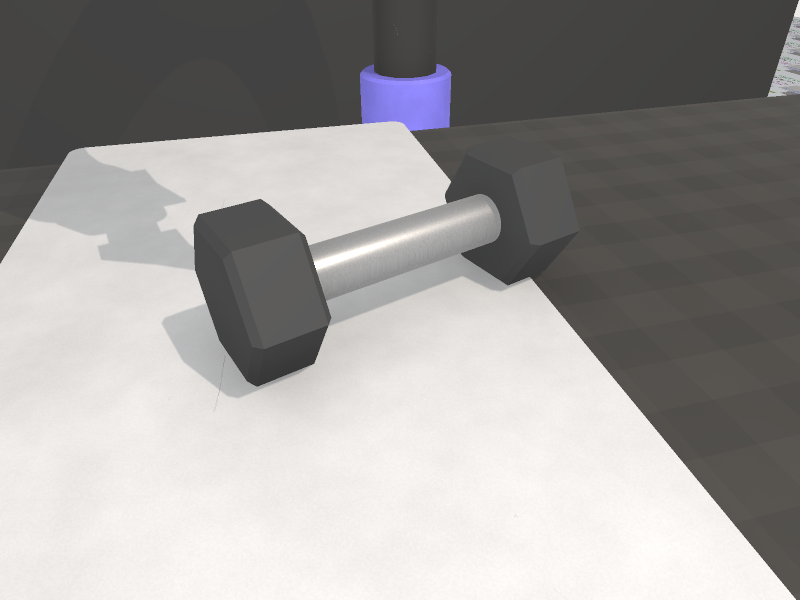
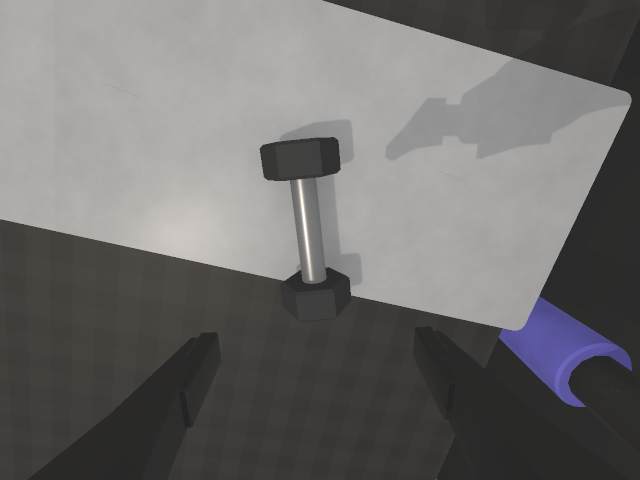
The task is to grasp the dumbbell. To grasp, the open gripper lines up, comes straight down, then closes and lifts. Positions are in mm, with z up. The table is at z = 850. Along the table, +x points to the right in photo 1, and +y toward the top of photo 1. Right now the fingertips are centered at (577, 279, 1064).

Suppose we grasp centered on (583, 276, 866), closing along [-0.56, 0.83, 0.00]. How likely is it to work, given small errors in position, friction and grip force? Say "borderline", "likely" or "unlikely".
likely
